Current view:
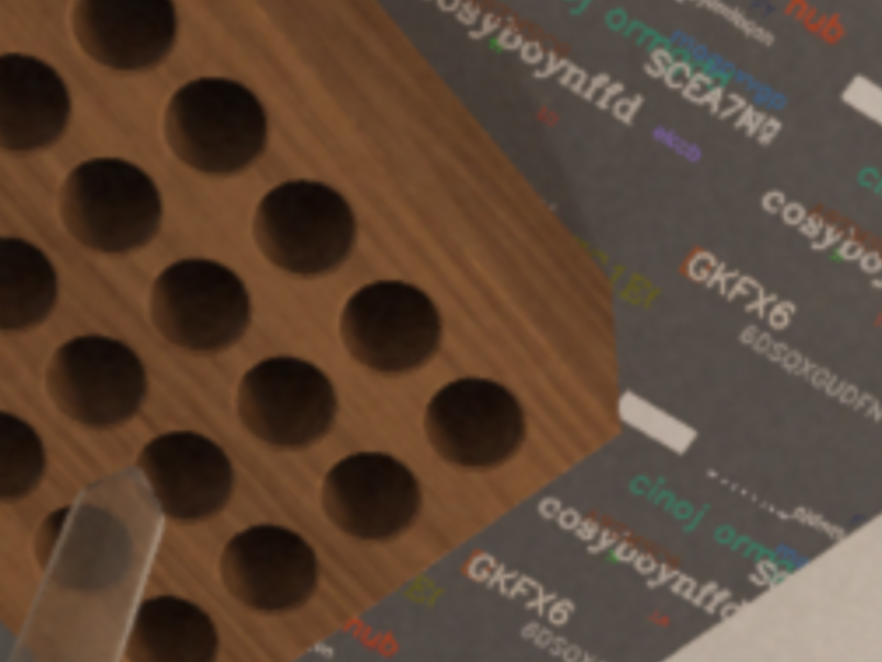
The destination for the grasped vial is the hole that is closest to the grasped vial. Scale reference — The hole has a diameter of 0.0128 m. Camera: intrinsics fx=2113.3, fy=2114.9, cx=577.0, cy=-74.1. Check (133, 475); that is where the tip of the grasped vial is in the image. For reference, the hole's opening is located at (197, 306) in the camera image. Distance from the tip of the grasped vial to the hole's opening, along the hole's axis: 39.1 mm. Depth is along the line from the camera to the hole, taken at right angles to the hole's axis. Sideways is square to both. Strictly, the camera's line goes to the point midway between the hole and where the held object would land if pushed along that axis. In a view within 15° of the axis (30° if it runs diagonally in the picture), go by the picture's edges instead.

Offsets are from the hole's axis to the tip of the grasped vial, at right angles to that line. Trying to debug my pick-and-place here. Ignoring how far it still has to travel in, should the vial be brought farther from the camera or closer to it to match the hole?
Closer
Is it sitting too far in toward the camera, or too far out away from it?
Too far out away from it
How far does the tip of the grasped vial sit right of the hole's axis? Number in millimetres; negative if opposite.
-0.3
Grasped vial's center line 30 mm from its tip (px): (72, 639)
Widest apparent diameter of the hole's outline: 102 px
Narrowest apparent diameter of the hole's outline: 92 px
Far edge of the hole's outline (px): (182, 349)
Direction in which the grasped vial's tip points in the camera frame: [-0.01, -0.26, 0.96]
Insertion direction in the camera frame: [-0.01, -0.27, 0.96]
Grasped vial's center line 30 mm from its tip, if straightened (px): (73, 639)
